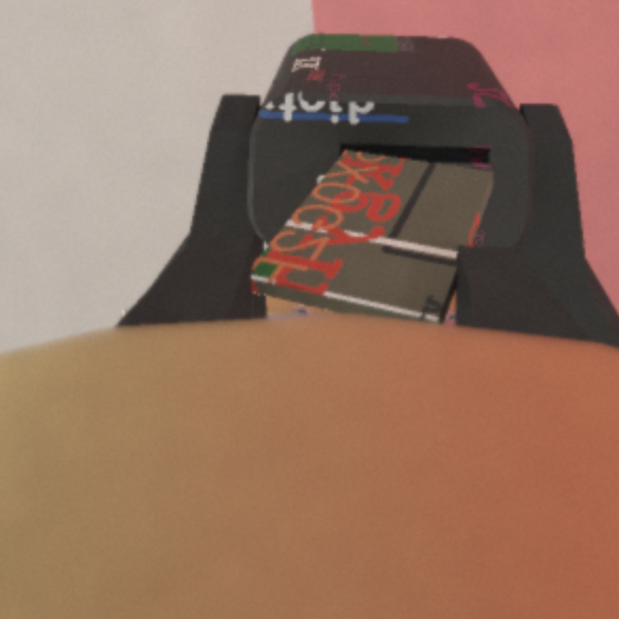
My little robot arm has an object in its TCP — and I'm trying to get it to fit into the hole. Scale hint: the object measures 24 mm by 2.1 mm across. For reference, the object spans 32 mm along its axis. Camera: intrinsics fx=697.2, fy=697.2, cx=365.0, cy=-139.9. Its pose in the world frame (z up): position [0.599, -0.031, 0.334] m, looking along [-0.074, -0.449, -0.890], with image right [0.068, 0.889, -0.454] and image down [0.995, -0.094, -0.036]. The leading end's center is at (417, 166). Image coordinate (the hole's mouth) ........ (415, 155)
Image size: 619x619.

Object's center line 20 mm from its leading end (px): (372, 242)
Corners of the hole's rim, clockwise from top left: (340, 144), (490, 149), (489, 165), (339, 160)
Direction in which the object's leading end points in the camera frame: [0.36, -0.09, 0.93]
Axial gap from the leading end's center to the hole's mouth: 4.5 mm
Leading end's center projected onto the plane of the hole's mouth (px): (415, 155)

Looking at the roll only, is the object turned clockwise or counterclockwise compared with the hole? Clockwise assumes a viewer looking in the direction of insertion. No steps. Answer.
Counterclockwise

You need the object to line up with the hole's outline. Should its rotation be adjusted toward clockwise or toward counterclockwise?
It should be adjusted toward clockwise.

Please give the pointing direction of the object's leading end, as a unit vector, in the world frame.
[-0.13, -0.09, -0.99]

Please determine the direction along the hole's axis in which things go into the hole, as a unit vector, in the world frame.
[-0.05, -0.45, -0.89]

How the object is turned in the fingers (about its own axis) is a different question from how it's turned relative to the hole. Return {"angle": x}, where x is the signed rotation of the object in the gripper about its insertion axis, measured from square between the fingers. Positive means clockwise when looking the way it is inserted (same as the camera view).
{"angle": -5}

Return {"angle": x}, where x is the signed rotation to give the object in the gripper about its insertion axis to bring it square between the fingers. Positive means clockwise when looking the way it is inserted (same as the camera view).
{"angle": 5}

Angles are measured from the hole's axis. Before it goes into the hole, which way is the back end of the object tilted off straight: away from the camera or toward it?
The back end is tilted 3° away from the camera.

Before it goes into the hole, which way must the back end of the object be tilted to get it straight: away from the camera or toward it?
The back end must be tilted 3° toward the camera.

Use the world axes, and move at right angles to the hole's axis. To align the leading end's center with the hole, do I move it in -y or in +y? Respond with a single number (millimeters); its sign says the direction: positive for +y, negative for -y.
0.0

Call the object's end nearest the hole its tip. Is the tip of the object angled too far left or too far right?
Too far right

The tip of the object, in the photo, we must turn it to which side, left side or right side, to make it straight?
left

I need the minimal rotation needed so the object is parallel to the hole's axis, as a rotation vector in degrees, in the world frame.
[-21, -4, 3]
